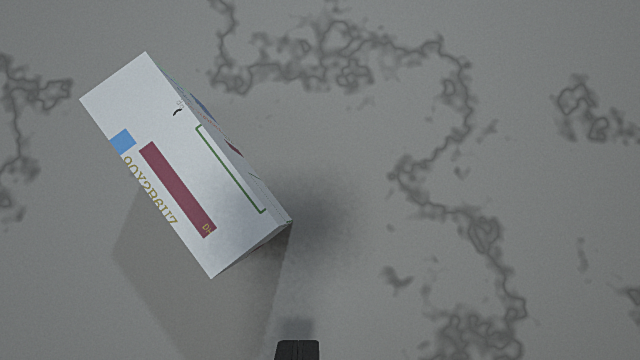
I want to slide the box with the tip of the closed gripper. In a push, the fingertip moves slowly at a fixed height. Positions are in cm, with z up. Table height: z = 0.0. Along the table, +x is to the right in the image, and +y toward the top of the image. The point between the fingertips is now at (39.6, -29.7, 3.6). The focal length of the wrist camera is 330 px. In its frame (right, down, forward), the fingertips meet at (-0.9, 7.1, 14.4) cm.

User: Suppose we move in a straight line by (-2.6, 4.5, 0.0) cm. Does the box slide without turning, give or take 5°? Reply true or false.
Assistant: true

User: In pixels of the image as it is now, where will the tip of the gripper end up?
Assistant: (241, 239)

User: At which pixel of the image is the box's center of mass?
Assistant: (206, 171)

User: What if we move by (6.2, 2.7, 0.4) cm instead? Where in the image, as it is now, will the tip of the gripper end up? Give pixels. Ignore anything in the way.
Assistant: (441, 281)
